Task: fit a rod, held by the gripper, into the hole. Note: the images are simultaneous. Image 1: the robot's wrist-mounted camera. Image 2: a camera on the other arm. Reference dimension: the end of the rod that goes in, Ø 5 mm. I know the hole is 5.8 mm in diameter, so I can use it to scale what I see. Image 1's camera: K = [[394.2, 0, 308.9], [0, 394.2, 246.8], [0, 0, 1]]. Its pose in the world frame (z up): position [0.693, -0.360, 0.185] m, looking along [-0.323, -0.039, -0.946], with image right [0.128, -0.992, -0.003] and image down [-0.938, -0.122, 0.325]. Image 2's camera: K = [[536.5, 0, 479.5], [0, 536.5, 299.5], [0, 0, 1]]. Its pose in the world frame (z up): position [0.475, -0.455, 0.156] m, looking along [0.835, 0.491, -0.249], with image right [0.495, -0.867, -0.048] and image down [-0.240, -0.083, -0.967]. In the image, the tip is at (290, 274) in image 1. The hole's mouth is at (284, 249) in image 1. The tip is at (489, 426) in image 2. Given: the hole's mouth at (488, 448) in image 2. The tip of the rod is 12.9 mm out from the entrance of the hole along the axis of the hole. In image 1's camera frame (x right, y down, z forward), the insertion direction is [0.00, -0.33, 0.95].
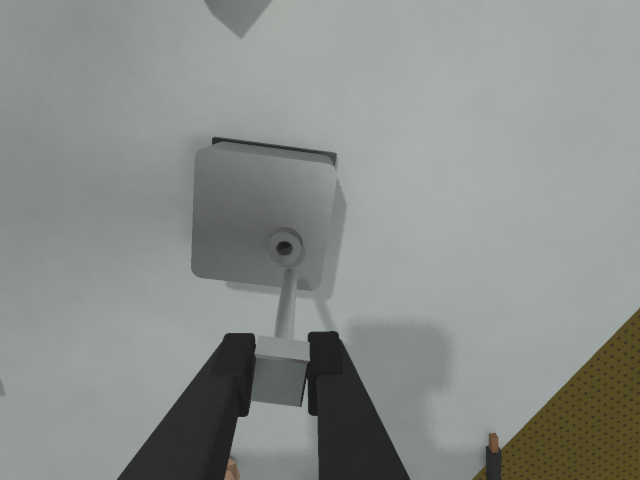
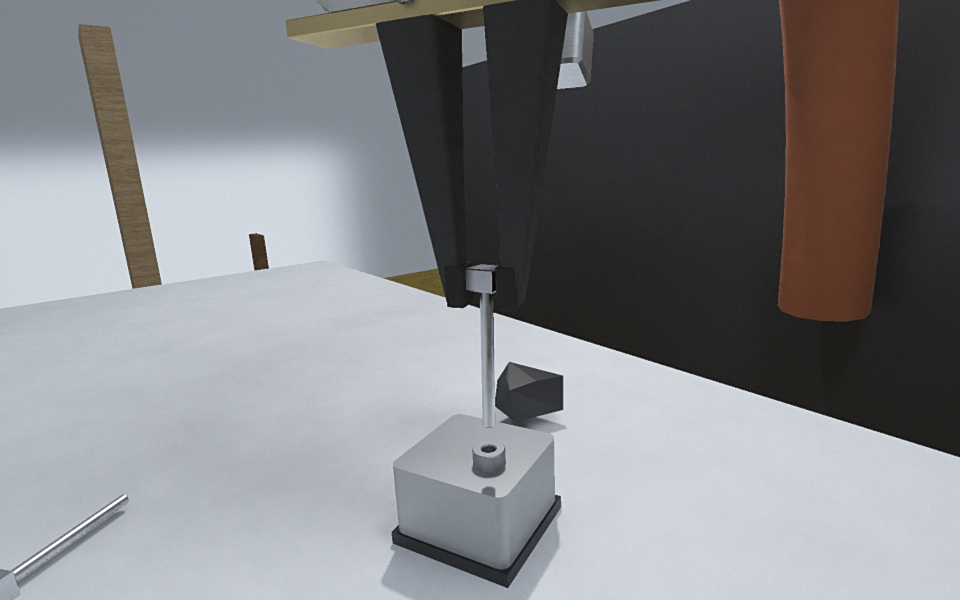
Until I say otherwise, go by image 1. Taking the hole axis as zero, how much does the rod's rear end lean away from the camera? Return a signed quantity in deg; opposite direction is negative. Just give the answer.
-2.6
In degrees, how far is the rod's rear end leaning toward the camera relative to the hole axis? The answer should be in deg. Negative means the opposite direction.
2.6
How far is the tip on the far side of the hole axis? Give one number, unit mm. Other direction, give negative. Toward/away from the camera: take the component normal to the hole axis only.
5
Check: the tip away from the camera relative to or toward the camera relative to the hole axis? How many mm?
away, 5 mm
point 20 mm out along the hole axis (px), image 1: (280, 268)
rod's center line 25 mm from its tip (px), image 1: (286, 304)
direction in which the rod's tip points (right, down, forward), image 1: [-0.01, -0.28, 0.96]
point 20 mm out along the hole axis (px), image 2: (486, 403)
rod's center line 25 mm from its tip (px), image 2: (487, 364)
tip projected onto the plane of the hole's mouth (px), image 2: (490, 455)
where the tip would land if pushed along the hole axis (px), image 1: (291, 261)
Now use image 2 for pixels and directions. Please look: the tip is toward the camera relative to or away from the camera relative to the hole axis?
toward
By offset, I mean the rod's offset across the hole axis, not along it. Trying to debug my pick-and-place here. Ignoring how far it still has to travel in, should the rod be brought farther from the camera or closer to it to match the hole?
Farther
